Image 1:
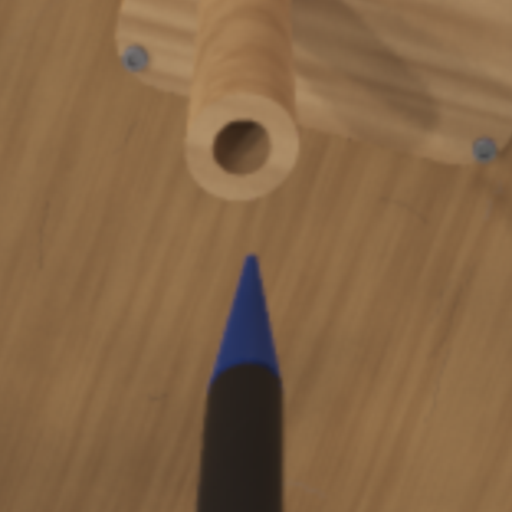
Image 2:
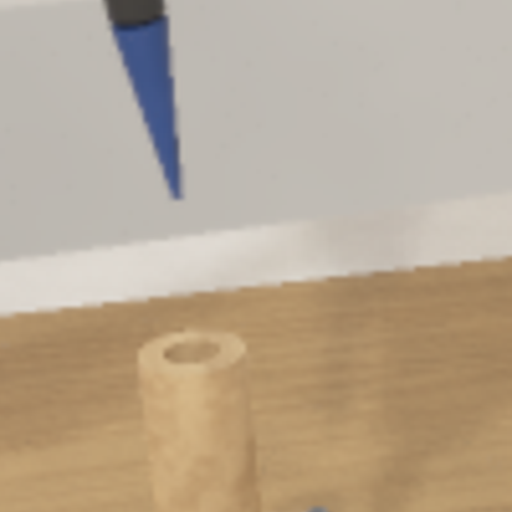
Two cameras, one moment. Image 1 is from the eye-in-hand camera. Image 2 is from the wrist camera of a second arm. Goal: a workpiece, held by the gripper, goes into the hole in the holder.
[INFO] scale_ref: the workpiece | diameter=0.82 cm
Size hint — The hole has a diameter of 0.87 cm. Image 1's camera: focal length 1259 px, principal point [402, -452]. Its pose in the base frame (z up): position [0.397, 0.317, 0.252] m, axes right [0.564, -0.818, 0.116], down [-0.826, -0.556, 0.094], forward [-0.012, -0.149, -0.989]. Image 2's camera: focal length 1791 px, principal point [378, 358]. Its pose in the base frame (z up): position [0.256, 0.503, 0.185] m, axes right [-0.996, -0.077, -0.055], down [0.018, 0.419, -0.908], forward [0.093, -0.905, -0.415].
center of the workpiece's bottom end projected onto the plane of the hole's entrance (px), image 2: [193, 347]
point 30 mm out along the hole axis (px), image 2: [171, 162]
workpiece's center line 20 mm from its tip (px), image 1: [246, 355]
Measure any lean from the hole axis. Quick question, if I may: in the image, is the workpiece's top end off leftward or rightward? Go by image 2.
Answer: It is off 6° leftward.
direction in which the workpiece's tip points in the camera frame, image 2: [0.15, 0.86, 0.48]
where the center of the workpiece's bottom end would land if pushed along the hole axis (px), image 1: [251, 152]
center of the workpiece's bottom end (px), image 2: [177, 197]
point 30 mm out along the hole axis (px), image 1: [239, 284]
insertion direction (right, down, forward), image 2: [0.05, 0.91, 0.42]
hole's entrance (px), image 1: [242, 147]
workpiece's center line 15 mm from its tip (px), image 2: [156, 101]
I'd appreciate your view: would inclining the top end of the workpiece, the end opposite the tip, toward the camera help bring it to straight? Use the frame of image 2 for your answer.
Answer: No
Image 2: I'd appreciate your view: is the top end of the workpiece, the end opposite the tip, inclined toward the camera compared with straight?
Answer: Yes
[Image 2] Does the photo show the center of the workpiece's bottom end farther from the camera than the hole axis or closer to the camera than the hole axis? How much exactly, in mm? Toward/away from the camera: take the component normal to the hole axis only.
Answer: 2 mm farther
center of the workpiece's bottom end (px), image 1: [251, 260]
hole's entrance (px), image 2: [192, 352]
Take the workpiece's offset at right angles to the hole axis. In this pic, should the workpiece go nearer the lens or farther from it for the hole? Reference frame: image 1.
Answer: Nearer
